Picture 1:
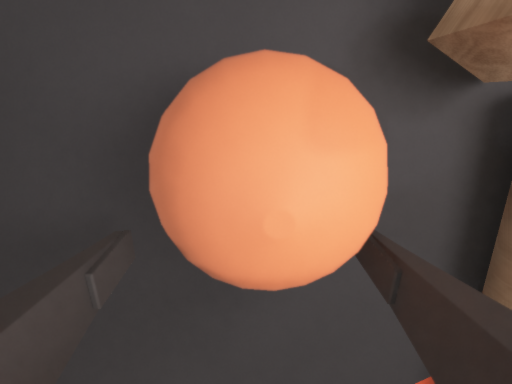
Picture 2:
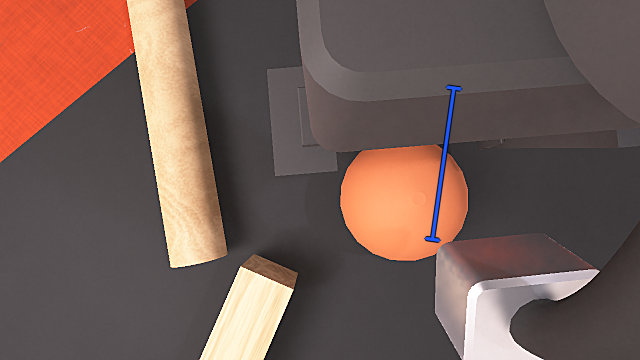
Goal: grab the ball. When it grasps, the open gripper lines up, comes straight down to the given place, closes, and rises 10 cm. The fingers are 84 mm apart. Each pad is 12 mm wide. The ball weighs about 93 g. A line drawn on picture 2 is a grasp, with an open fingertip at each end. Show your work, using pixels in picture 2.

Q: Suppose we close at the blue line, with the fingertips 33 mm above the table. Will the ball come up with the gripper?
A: Open fingertips: [432, 239] and [453, 88]
Way in: a finger hits the ball at [436, 244].
Answer: No.
